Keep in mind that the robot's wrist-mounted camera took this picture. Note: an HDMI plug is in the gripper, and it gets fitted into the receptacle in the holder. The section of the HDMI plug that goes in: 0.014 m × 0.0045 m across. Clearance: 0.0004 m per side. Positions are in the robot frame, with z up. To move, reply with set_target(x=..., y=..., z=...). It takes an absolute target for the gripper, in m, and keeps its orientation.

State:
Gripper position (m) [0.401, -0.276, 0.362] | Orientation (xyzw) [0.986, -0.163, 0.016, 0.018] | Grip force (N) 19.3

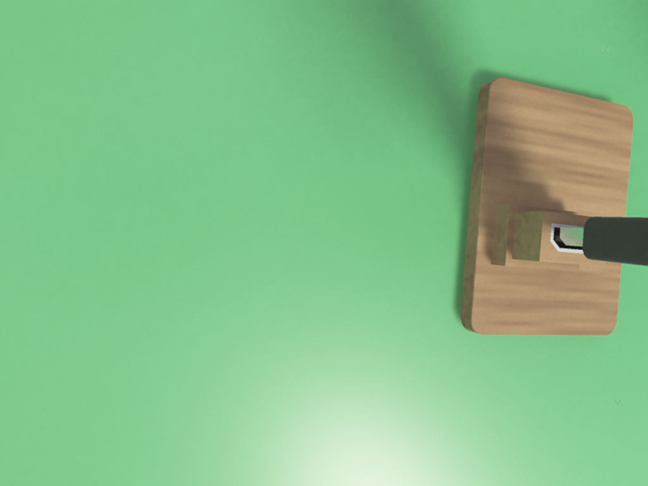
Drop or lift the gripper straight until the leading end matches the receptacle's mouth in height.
set_target(x=0.401, y=-0.276, z=0.361)
